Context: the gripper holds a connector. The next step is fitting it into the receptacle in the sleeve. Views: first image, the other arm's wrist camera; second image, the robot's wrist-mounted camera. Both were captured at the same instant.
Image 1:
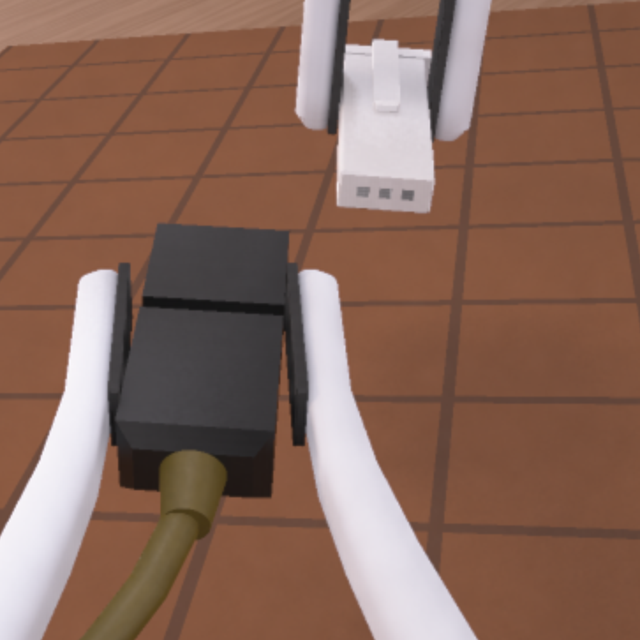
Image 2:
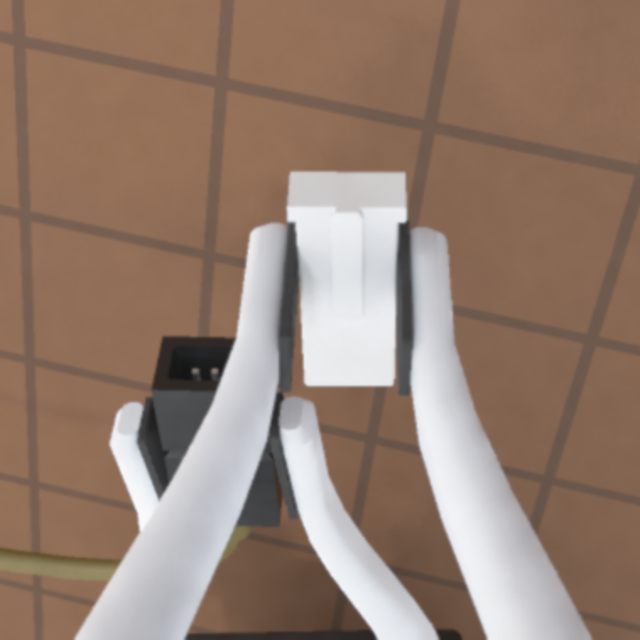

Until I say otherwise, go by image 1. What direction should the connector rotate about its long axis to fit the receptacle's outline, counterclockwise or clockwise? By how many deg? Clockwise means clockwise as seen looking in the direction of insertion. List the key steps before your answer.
Across its tip, its midline runs from (338, 190) to (432, 197)
Matched to the receptacle, that would run from (338, 191) to (432, 196)
So it's rolled about 1° counterclockwise
Final answer: clockwise, 1°
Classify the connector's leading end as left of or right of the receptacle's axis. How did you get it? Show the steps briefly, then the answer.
Tip at (385, 193), receptacle at (223, 259)
Gap along the axis ≈ 6.2 mm
Pushed straight in, it lands at (386, 226)
Its miss has a component of 161.0 px right
Scale that way ≈ 9.12 px/mm
Offset = 161.0 / 9.12 = 17.7 mm
Final answer: right
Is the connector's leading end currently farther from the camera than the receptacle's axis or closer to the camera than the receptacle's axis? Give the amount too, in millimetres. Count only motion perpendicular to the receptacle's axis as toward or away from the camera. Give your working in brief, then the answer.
Image 1: tip at (385, 193), receptacle at (223, 259)
Image 2: tip at (349, 370), receptacle at (213, 363)
Let g be the gap along the axis, d the offset away from image 1's camera, and s the offset to the right in image 1
s ≈ 17.6 mm
In image 1 it looks 9.8 mm out along the axis: 0.62 g - 0.78 d + 0.08 s = 9.8
In image 2 it looks -3.3 mm out along the axis: 0.65 g + 0.74 d - 0.17 s = -3.3
Solving: g = 6.2 mm, d = -5.8 mm
Final answer: closer, 5.8 mm
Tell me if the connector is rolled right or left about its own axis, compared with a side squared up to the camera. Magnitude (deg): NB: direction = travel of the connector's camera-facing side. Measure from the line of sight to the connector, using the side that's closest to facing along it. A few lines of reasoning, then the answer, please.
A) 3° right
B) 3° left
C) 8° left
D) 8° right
Across its tip, its midline runs from (338, 190) to (432, 197)
Square to the camera, that would run from (338, 195) to (432, 191)
So it's rolled about 8° right
Final answer: D
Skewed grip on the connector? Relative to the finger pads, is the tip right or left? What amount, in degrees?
right, 2°
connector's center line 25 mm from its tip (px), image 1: (382, 81)
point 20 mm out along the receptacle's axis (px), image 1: (236, 160)
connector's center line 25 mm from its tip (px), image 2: (347, 218)
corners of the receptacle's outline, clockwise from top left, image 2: (173, 346), (259, 348), (255, 381), (166, 379)
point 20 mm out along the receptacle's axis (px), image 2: (198, 251)
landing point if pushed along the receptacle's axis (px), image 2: (350, 403)
